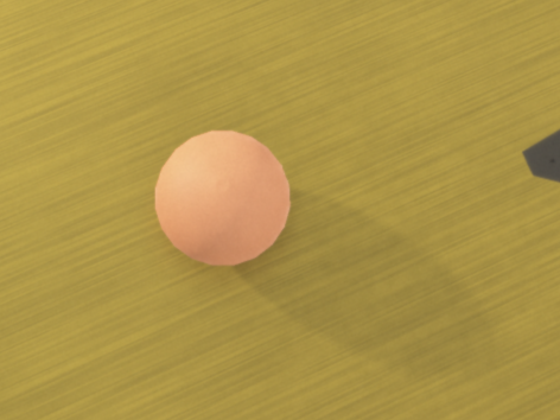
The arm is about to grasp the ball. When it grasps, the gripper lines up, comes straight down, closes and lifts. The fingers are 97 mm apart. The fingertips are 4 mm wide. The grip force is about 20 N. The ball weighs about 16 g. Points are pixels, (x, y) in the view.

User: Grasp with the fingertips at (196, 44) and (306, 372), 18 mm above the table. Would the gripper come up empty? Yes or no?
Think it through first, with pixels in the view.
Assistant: Way in: clear.
The fingers overlap it by 19 mm from their tips.
Width at the pads: 35 mm
Once gripped, the pads press on it about 20° from head-on.
Weight: about 16 g
Center of mass: (222, 197), 7 mm horizontally from the middle of where it's gripped
The pads can hold that.
Answer: No
